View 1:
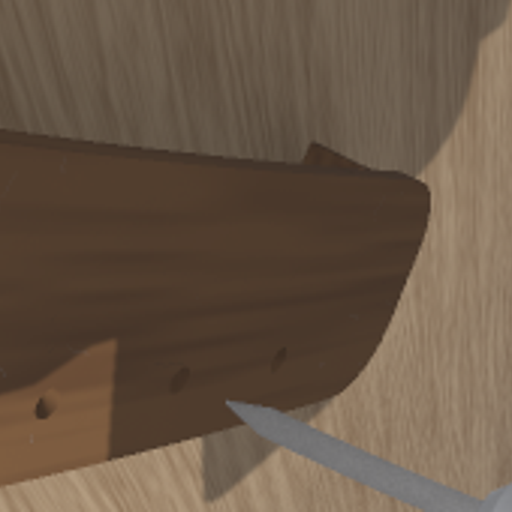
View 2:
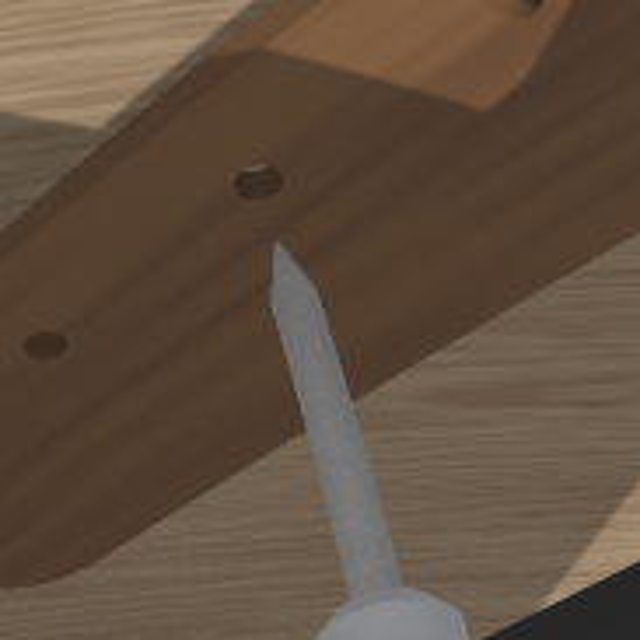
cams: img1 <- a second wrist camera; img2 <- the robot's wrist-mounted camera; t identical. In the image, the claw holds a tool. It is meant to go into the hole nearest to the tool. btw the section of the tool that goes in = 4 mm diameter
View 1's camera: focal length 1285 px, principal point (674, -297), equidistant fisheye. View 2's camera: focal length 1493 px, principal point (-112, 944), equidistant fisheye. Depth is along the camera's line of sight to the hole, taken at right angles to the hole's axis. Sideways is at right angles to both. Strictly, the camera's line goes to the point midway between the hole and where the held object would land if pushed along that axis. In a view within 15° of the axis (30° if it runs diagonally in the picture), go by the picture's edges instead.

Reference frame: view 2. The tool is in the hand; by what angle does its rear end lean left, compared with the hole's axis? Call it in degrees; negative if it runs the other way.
-3.5

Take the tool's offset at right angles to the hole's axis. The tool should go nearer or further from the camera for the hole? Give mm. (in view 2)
Nearer, 0.7 mm.

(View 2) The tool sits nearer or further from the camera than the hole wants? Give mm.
Further, 0.7 mm.

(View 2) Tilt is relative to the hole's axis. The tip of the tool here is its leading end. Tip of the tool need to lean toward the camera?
No
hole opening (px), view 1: (179, 380)
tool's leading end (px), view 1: (227, 402)
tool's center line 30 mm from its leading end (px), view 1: (441, 500)
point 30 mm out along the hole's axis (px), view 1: (382, 494)
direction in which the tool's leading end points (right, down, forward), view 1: [-0.94, -0.21, 0.28]
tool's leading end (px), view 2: (277, 245)
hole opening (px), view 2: (259, 182)
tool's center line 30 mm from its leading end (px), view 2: (365, 548)
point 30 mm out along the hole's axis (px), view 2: (319, 459)
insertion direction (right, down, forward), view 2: [-0.02, -0.95, 0.30]
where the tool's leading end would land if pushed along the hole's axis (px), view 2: (264, 187)
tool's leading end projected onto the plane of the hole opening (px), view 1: (182, 375)
